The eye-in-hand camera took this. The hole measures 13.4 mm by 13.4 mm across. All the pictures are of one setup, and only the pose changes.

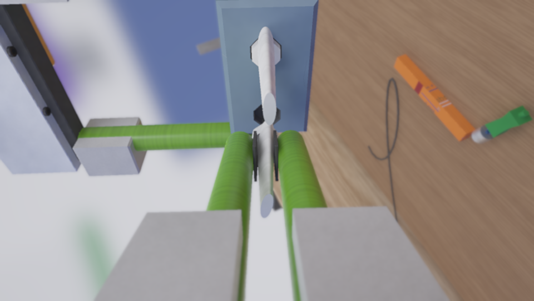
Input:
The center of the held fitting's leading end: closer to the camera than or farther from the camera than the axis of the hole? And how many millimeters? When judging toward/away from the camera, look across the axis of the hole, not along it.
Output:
farther, 2.5 mm

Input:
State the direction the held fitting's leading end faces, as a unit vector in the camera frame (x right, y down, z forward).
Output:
[-0.02, -0.62, 0.78]

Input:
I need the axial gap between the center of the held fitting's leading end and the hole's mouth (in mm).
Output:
11.8 mm

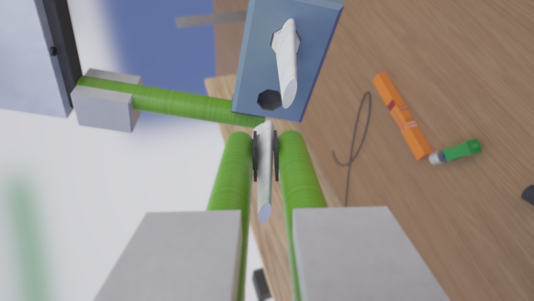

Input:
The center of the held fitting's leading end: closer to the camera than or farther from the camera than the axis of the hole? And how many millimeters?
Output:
closer, 0.3 mm

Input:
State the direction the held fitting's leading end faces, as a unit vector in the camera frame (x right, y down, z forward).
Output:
[0.00, -0.70, 0.71]

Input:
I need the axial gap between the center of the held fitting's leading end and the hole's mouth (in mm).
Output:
27.4 mm

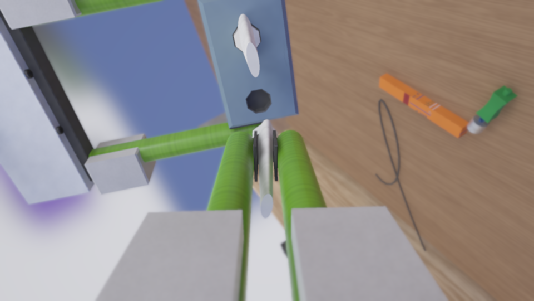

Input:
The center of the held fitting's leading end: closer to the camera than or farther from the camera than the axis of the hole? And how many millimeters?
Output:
farther, 6.0 mm

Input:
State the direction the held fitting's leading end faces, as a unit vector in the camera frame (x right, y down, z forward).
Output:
[-0.02, -0.62, 0.78]

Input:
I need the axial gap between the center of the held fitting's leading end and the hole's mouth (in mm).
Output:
29.4 mm
